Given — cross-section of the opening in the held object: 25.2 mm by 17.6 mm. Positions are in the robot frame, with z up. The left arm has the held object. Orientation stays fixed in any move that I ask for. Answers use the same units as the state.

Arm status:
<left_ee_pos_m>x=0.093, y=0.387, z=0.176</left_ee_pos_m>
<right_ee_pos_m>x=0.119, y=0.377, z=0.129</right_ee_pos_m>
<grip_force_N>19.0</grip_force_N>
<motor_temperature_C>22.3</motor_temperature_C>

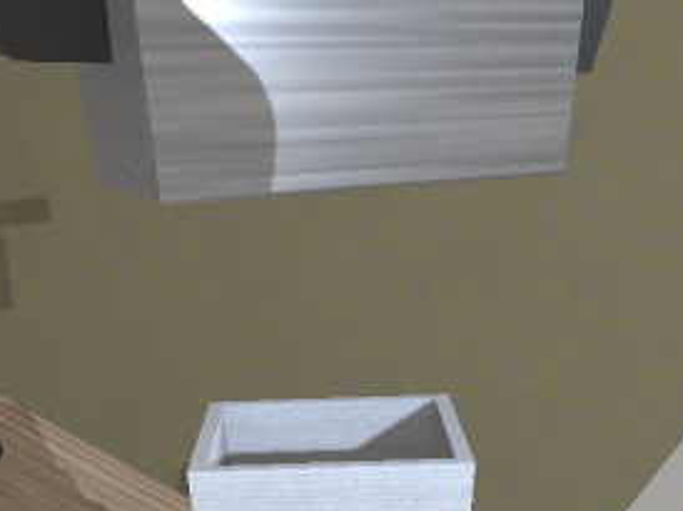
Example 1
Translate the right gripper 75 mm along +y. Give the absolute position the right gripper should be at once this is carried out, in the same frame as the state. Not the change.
x=0.119, y=0.452, z=0.129
